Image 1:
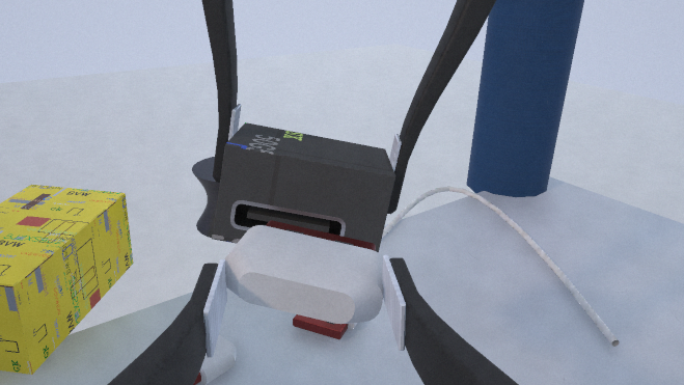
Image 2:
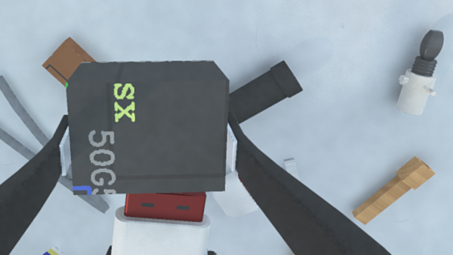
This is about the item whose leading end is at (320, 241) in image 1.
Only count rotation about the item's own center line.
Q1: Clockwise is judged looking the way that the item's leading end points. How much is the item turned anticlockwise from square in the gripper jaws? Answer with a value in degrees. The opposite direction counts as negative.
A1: -11
